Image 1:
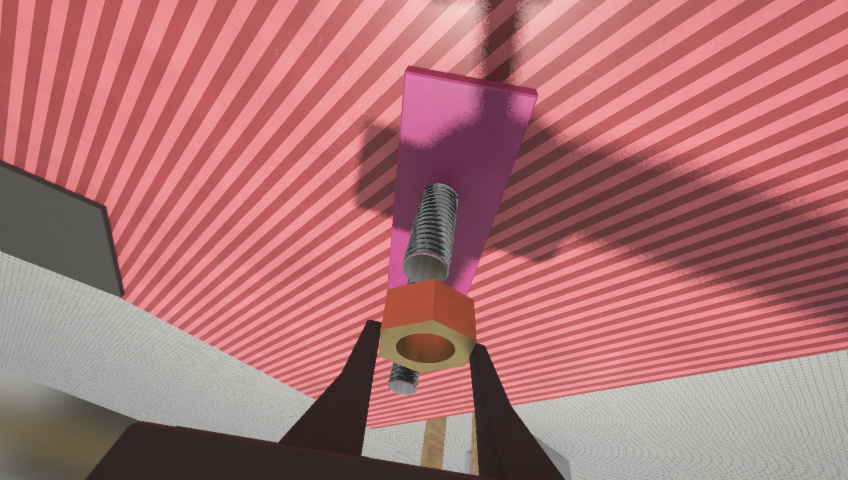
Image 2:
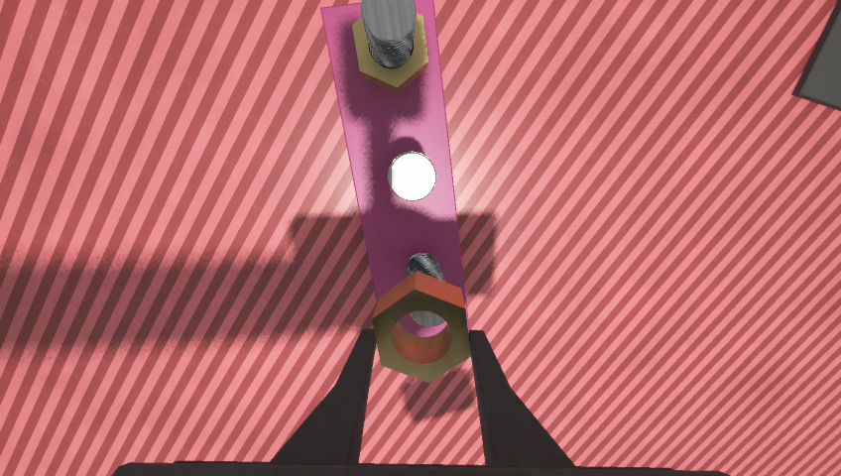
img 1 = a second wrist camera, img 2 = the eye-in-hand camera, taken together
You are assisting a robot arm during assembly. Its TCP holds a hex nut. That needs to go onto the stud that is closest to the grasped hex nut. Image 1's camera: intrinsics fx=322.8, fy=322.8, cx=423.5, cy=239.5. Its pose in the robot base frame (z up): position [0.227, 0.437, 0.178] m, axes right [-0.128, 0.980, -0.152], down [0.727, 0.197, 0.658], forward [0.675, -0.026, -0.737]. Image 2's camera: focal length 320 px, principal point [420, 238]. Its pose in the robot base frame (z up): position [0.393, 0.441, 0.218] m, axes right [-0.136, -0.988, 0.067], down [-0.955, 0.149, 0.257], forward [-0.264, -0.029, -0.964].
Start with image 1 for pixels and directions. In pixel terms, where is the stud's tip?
[425, 270]
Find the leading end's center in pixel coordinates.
[427, 308]
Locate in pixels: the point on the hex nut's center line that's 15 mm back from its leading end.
[425, 343]
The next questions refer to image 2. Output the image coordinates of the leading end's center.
[423, 314]
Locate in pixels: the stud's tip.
[431, 308]
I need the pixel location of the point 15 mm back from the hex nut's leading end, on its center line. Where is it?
[422, 334]
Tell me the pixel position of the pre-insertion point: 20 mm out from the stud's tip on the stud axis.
[436, 332]
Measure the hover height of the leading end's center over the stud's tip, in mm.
13.9 mm
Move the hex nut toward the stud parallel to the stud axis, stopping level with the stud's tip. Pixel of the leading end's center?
[420, 298]
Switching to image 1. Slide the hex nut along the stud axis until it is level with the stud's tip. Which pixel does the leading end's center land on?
[432, 281]
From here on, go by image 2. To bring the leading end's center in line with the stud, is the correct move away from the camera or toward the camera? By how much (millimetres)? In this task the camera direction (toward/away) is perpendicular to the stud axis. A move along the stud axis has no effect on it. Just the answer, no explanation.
away, 5.6 mm
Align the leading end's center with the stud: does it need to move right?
yes
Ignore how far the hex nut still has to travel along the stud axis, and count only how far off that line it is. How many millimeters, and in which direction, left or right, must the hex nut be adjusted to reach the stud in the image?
3.7 mm, right
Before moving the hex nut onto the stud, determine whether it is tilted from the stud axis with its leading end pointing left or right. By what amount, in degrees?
right, 6°
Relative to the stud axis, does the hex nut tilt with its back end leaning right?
no
